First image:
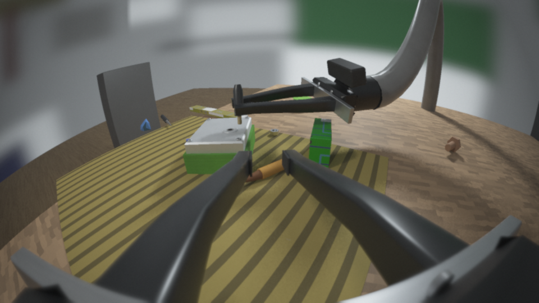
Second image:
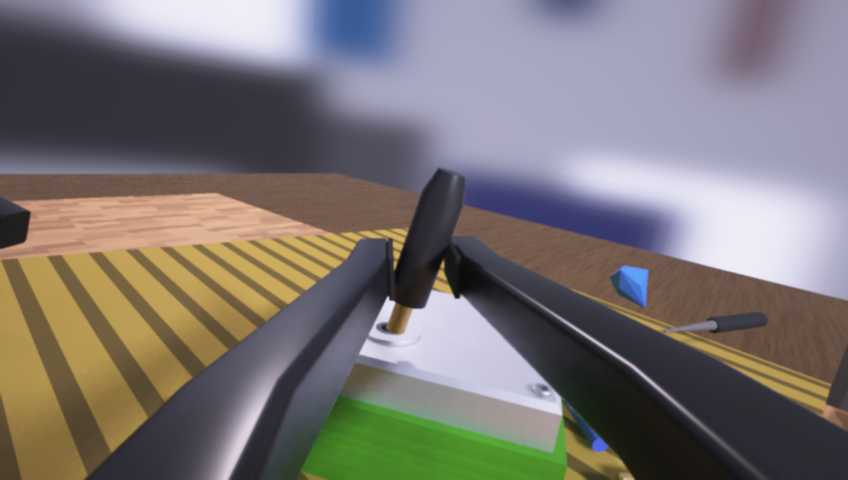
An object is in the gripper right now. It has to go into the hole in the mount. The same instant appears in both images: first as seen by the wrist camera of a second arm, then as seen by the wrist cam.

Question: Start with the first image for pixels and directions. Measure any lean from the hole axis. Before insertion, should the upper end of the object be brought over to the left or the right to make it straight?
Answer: left

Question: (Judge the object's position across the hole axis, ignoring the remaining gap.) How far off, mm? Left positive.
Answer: -12.6 mm

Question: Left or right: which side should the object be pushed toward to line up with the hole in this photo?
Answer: left

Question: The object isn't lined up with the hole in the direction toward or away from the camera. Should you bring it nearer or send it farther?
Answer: Nearer

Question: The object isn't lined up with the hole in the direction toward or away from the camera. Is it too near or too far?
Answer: Too far

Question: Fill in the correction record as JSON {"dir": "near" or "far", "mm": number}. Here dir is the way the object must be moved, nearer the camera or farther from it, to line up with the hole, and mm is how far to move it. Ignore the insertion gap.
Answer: {"dir": "near", "mm": 1.8}

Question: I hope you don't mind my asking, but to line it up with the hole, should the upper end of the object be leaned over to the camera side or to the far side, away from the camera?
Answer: Camera side

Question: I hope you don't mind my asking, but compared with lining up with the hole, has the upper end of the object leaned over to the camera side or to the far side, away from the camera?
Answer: Far side
